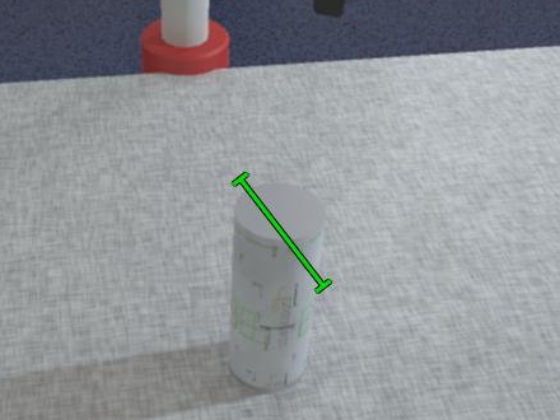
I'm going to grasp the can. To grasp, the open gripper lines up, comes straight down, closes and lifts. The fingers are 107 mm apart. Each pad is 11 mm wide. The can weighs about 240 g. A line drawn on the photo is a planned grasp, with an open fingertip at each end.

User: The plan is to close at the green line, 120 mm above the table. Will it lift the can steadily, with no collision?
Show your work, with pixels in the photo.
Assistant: Open fingertips: [240, 179] and [323, 286]
Way in: clear.
The fingers overlap it by 14 mm from their tips.
Width at the pads: 52 mm
Once gripped, the pads press on it head-on.
Weight: about 240 g
Center of mass: [272, 293], 2 mm horizontally from the middle of where it's gripped
The pads can hold that.
Answer: Yes
